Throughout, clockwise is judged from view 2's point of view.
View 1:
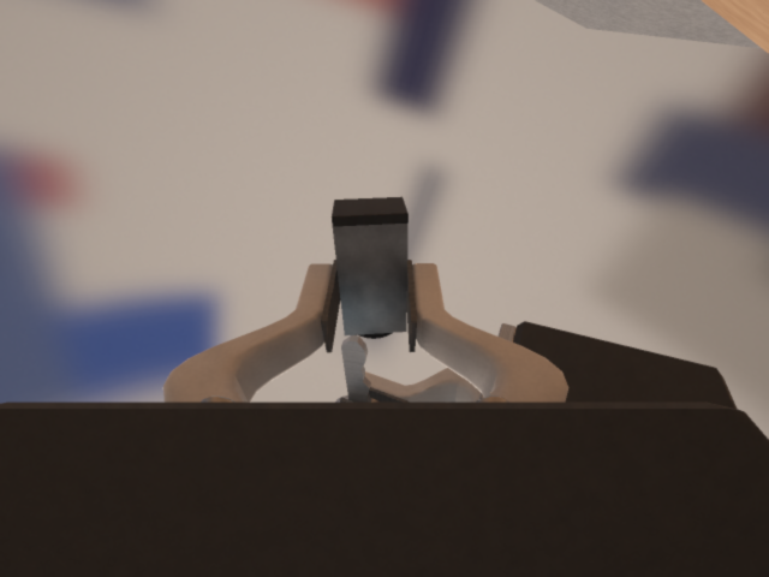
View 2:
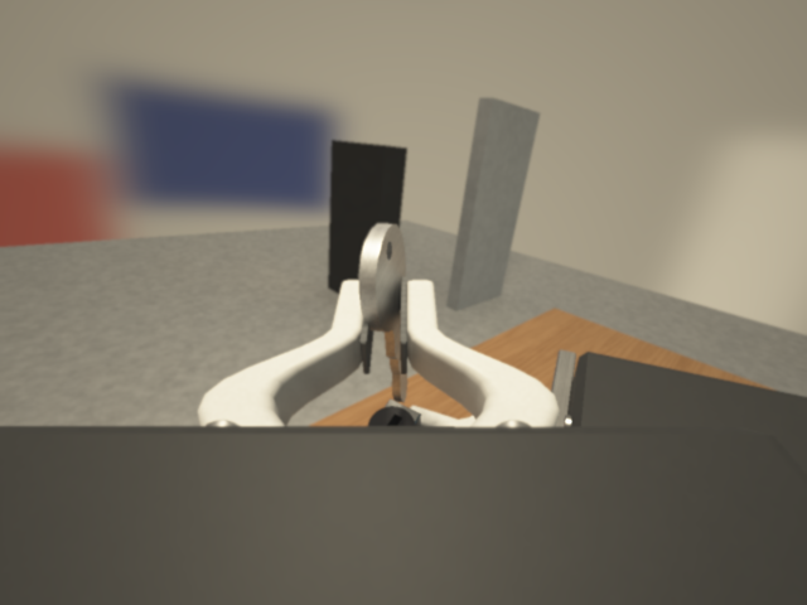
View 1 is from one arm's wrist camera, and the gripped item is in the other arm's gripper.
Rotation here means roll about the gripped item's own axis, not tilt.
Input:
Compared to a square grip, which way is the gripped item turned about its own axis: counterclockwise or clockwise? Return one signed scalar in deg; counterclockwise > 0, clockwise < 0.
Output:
-13
